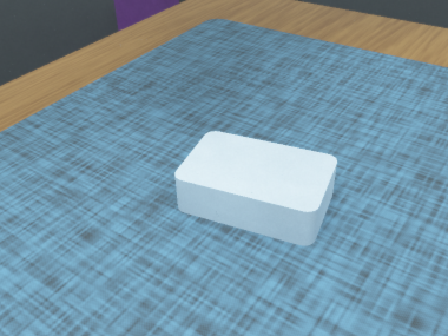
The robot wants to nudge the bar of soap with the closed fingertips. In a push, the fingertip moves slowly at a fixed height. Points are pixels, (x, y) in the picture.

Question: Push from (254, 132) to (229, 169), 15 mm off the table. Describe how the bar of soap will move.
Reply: It slides, and turns counterclockwise by about 30° (seen from above).
